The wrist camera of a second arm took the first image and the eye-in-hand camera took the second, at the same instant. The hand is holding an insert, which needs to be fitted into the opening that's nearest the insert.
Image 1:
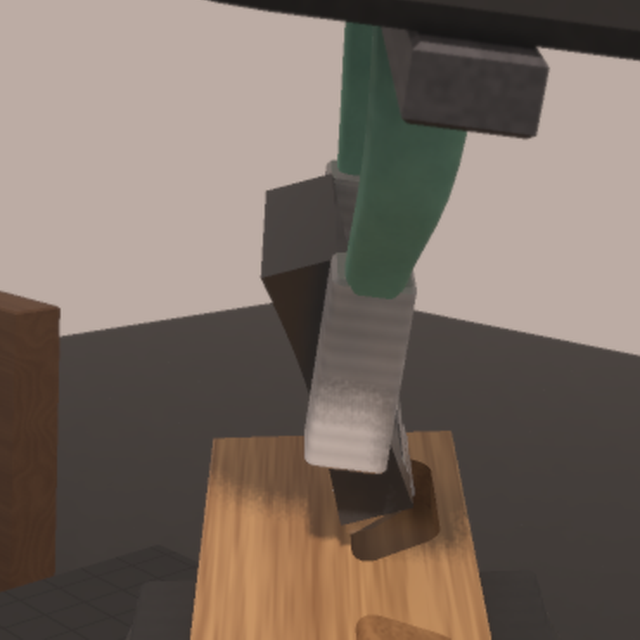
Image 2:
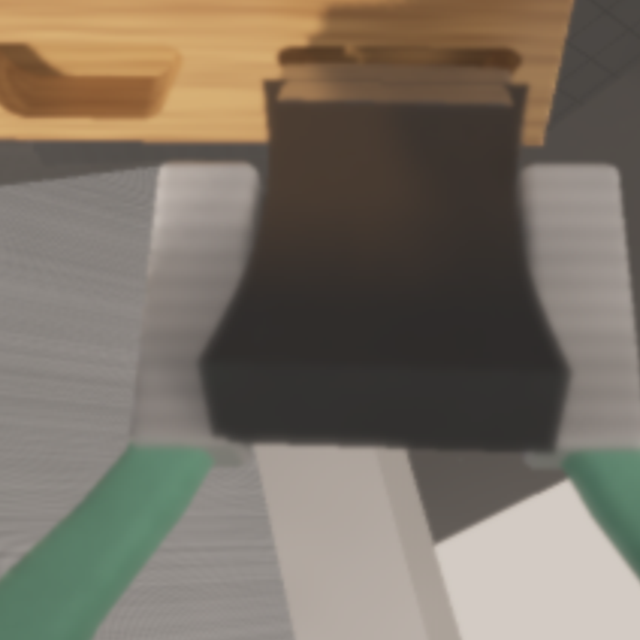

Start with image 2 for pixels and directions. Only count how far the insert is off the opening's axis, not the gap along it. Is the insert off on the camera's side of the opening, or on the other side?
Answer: the camera's side
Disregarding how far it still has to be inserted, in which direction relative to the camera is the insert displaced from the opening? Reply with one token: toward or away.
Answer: toward
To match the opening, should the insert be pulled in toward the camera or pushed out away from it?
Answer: Pushed out
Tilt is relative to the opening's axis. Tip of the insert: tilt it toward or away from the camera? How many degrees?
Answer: Toward, 13.7°
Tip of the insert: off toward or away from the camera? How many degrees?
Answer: Away, 13.7°
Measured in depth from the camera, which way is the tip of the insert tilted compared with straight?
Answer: Away from the camera
